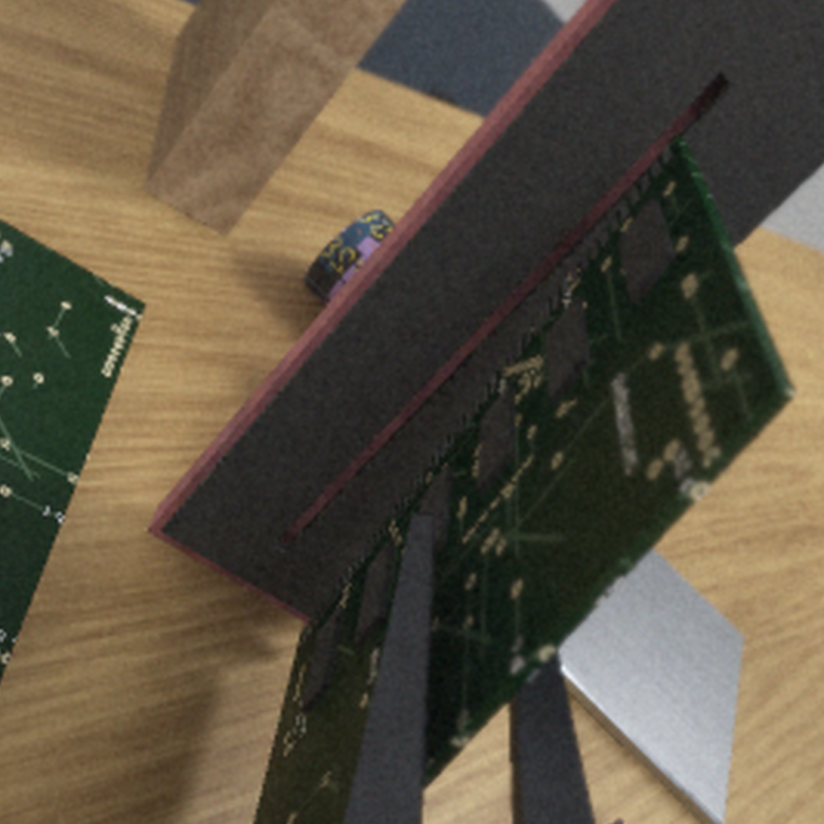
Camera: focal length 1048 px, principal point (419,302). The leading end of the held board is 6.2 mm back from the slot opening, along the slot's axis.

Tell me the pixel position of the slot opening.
(472,346)

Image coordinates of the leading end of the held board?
(465,421)

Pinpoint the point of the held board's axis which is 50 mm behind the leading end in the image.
(441,735)

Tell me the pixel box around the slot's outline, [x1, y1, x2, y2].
[281, 87, 720, 544]

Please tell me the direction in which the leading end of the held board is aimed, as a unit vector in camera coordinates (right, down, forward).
[0.08, -0.46, 0.88]

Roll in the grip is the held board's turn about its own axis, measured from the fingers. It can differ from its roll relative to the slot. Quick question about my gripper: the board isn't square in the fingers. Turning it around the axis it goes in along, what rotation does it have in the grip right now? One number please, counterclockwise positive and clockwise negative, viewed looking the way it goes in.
-30°

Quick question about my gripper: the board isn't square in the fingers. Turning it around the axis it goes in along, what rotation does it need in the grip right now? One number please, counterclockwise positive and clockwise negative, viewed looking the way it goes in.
30°

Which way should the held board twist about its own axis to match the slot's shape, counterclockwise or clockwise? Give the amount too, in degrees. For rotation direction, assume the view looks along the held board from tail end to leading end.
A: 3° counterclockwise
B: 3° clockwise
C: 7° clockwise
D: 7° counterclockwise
C

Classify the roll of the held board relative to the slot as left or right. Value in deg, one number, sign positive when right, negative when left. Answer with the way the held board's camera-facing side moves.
-7

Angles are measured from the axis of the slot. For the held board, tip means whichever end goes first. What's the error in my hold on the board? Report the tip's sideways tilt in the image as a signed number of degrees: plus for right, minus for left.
2°

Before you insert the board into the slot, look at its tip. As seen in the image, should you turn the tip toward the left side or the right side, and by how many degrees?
The left side, 2 degrees

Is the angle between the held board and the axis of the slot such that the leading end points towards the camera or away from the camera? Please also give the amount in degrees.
away, 1°

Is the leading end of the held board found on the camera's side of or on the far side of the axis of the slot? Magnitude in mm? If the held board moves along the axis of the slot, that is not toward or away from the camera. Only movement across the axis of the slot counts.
far side, 7.8 mm

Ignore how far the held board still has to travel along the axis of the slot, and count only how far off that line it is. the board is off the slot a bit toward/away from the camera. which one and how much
away, 7.8 mm
